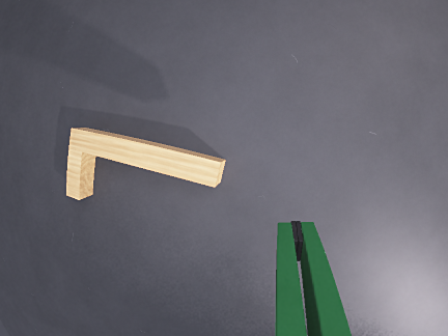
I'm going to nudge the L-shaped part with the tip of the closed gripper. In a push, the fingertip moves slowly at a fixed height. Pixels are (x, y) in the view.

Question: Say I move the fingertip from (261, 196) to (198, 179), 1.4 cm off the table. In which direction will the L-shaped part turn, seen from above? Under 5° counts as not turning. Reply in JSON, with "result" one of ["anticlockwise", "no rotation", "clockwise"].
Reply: {"result": "no rotation"}

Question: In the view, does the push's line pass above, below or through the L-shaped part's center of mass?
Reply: Through it

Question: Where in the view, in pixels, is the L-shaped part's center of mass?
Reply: (122, 157)

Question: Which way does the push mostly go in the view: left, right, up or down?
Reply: left
